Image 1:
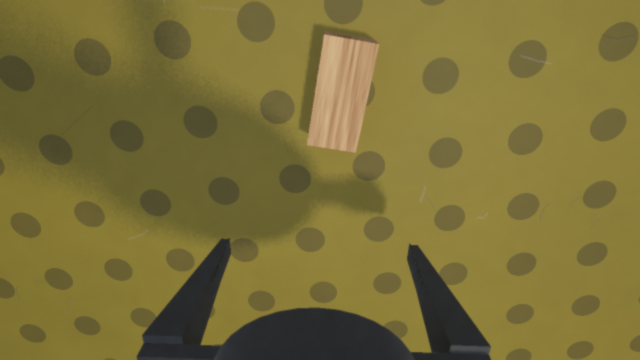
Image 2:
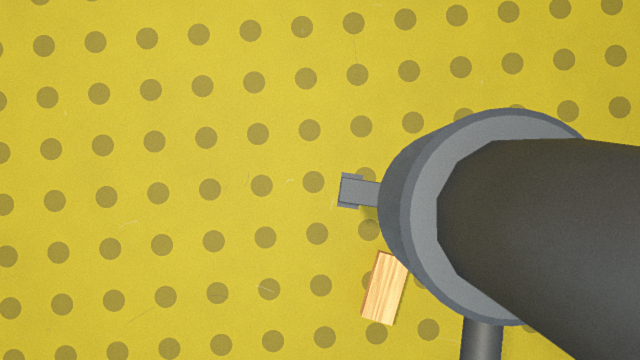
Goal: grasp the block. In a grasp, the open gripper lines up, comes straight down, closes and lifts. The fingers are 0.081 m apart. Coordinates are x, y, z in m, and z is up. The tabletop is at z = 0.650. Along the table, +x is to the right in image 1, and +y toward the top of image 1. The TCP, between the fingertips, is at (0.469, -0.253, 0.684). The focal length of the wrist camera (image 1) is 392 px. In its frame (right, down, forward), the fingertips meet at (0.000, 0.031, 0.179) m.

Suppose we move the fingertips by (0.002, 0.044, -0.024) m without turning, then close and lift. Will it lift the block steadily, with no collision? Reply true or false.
true

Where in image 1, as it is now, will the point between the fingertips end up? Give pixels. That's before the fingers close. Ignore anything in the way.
(323, 139)

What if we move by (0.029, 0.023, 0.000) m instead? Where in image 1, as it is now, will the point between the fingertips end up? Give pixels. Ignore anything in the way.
(385, 205)

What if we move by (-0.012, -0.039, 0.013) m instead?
(293, 332)

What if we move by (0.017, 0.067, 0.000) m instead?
(364, 105)

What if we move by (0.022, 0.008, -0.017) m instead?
(365, 215)
